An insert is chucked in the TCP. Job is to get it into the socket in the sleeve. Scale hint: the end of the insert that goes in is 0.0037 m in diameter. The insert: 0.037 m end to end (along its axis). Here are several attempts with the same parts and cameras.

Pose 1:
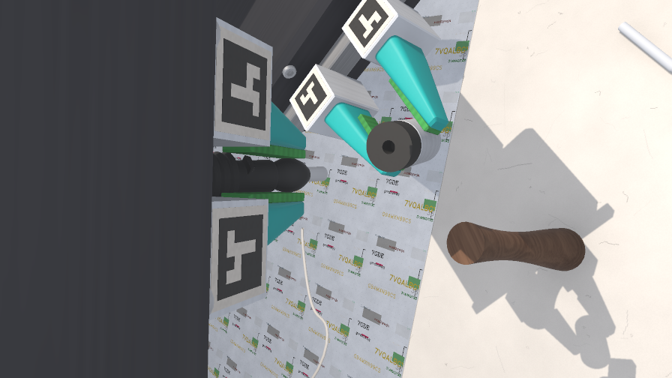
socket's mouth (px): [388, 147]
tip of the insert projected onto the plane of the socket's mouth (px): [363, 163]
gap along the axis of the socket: 22 mm

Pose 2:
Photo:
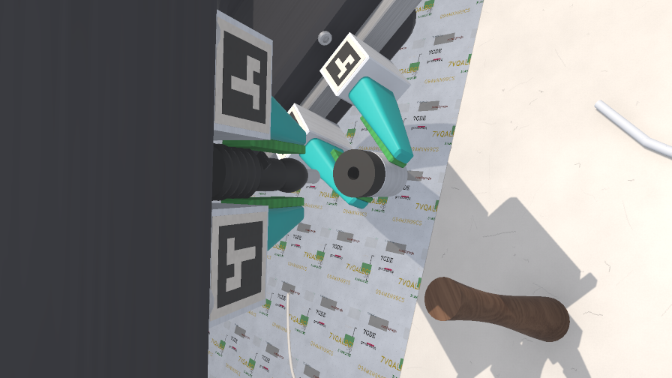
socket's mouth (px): [353, 173]
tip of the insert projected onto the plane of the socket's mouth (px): [352, 178]
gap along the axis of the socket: 20 mm
